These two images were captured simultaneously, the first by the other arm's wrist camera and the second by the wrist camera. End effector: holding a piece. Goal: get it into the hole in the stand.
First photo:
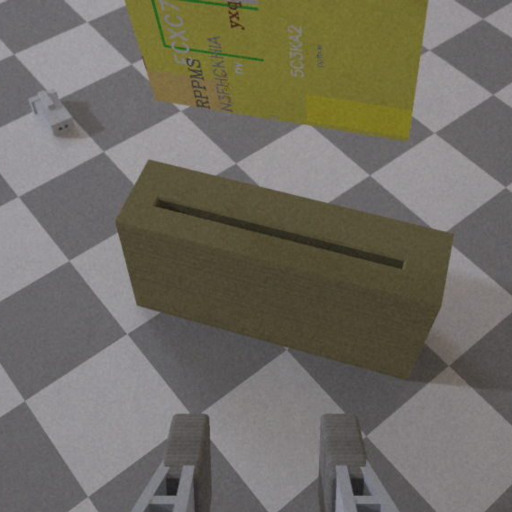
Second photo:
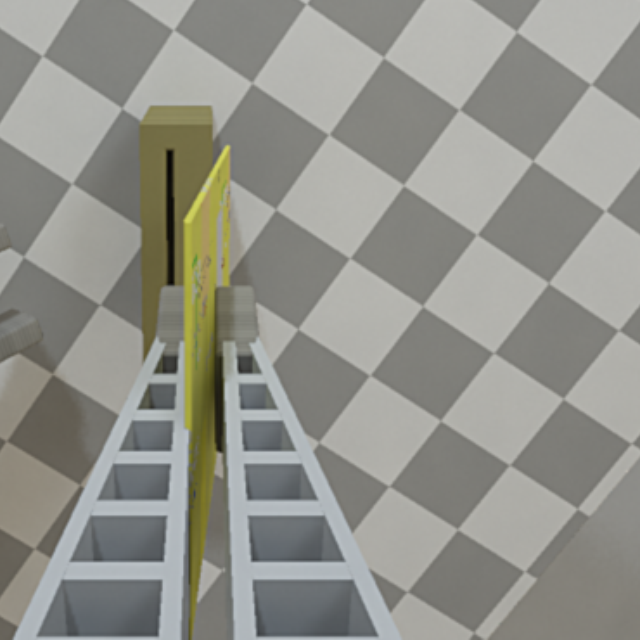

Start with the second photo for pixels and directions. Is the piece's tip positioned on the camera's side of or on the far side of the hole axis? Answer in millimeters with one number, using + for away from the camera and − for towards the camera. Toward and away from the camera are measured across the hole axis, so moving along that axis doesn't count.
-5.5
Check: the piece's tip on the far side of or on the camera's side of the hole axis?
camera's side
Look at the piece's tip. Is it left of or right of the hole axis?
right
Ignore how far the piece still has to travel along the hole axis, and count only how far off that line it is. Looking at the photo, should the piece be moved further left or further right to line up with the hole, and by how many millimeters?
Further left, 14.4 mm
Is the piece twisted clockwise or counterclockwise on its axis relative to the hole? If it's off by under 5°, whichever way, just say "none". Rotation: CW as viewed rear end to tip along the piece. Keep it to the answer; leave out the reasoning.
none
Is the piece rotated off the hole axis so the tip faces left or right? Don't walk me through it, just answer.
right
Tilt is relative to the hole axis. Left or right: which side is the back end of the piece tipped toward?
Left
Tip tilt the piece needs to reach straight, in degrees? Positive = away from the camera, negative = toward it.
-5°
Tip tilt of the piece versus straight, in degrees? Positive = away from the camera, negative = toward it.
+5°
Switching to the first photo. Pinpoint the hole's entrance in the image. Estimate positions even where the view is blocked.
(276, 232)
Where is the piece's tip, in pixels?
(277, 119)
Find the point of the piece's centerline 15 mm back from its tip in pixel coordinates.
(271, 63)
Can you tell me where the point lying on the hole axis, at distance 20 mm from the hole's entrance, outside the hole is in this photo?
(280, 169)
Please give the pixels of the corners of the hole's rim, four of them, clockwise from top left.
(159, 198), (403, 259), (401, 267), (156, 205)
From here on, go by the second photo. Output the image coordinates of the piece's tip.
(227, 258)
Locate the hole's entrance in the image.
(170, 252)
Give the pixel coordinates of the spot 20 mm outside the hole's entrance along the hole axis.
(166, 280)
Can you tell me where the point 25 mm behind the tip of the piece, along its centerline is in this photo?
(220, 289)
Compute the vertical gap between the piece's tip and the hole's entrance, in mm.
18.1
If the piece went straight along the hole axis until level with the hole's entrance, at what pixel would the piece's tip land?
(225, 234)
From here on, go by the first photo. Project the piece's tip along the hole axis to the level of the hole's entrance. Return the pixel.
(274, 177)
